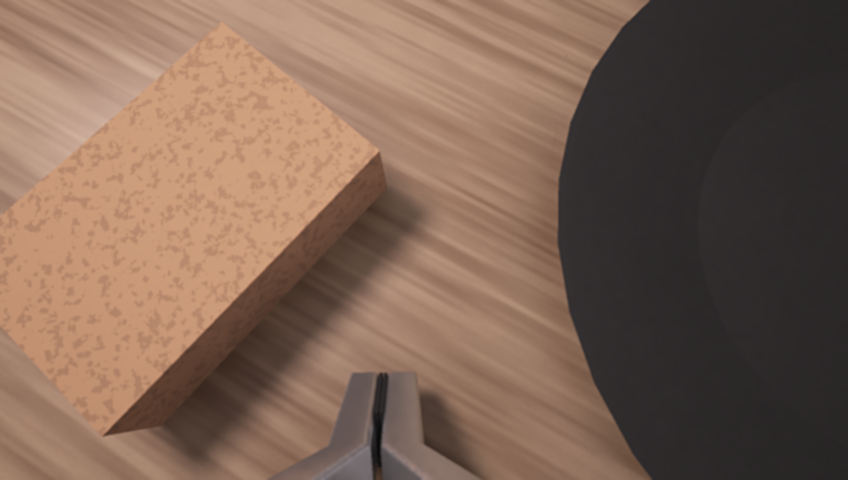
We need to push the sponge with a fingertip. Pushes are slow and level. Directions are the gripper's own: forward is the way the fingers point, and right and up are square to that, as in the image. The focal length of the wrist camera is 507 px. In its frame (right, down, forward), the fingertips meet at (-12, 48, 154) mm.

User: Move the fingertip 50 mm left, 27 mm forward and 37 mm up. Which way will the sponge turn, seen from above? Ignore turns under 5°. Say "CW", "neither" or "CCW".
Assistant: neither

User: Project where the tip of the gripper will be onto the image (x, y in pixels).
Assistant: (231, 256)

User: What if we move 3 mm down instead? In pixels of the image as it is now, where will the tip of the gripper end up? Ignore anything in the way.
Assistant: (385, 405)
